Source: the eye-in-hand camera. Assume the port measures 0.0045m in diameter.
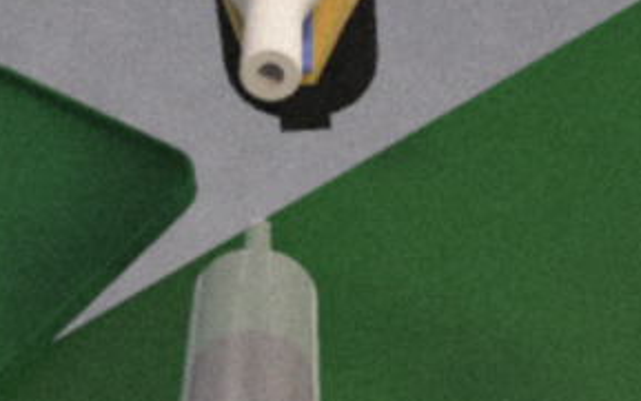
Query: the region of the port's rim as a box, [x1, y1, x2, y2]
[256, 63, 284, 87]
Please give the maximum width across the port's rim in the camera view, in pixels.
28 px
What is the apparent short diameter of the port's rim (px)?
24 px
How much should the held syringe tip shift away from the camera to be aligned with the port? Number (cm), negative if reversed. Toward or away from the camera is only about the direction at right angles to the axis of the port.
-1.1
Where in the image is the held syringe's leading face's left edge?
(247, 225)
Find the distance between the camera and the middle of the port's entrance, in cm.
20.0 cm
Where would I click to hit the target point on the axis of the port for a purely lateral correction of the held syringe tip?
(266, 168)
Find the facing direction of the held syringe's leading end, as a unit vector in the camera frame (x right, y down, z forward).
[-0.03, -0.56, 0.83]
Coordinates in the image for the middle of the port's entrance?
(270, 75)
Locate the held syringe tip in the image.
(258, 226)
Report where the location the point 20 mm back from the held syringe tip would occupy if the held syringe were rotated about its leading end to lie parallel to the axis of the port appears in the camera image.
(254, 313)
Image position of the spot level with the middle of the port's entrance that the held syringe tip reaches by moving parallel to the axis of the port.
(263, 130)
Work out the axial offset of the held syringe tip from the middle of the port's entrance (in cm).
2.7 cm
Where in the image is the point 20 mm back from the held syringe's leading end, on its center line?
(254, 303)
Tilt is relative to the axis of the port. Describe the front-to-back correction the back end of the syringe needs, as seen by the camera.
Leaning away from the camera
